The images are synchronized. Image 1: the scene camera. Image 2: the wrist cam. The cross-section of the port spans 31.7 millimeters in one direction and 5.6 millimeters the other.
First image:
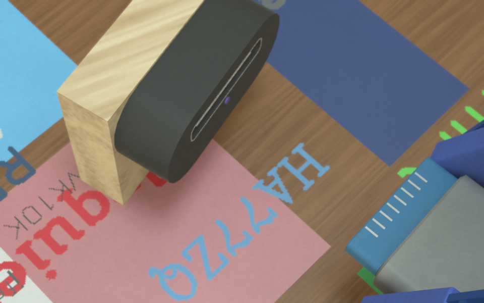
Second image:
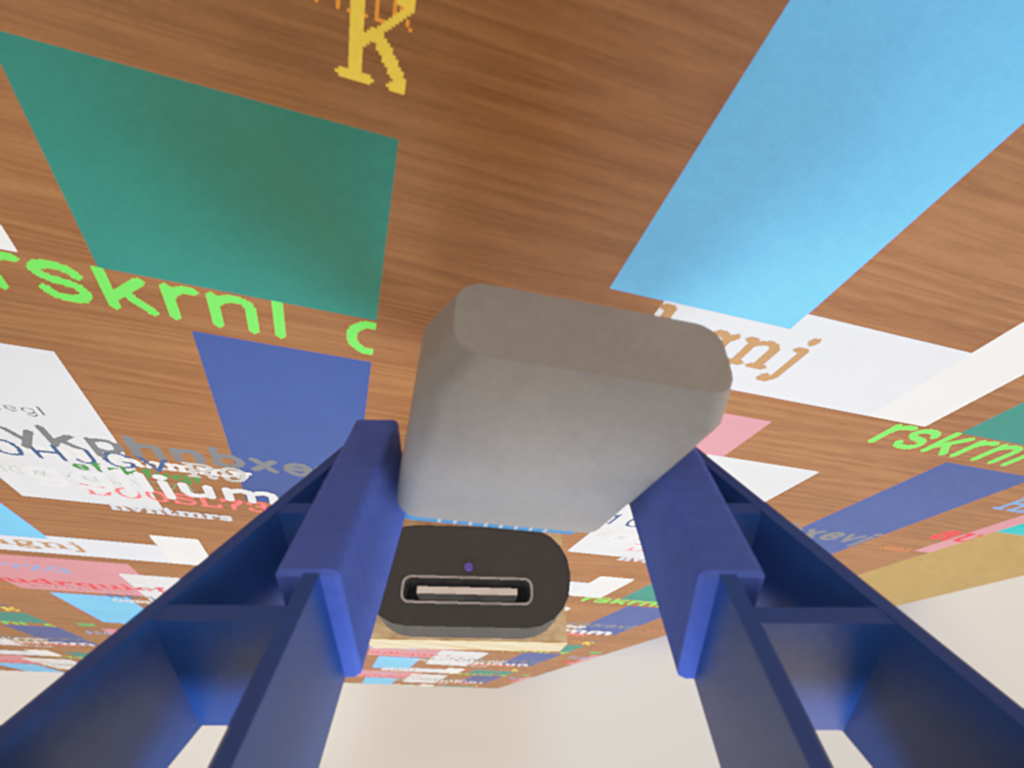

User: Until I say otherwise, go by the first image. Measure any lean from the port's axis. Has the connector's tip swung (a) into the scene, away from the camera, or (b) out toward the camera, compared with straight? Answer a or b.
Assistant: a

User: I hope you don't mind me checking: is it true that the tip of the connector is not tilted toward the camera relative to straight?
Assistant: Yes

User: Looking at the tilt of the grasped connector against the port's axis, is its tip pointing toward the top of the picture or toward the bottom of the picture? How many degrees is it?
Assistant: Up, 9 deg

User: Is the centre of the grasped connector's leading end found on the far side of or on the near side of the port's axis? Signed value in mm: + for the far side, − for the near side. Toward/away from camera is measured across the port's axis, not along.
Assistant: -0.3

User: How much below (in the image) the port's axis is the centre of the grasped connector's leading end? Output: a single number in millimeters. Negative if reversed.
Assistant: 5.0
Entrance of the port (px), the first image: [227, 88]
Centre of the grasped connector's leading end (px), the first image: [387, 202]
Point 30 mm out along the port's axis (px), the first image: [334, 148]
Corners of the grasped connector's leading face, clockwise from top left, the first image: [429, 154], [424, 163], [343, 252], [346, 244]
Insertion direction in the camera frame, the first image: [-0.85, -0.48, 0.21]
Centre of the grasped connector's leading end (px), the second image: [492, 513]
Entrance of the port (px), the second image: [467, 590]
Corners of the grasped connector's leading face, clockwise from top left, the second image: [405, 491], [574, 508], [576, 535], [401, 519]
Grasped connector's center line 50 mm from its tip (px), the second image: [599, 338]
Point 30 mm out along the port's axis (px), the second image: [466, 553]
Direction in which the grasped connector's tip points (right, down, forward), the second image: [-0.24, 0.55, 0.80]
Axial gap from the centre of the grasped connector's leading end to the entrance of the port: 47.1 mm
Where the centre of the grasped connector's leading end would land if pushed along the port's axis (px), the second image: [486, 582]
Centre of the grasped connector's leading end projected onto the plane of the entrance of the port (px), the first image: [216, 106]

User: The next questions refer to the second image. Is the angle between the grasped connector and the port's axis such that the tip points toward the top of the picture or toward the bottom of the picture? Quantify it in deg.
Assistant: 0 deg

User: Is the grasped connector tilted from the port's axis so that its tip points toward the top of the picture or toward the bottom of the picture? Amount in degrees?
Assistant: 0 deg
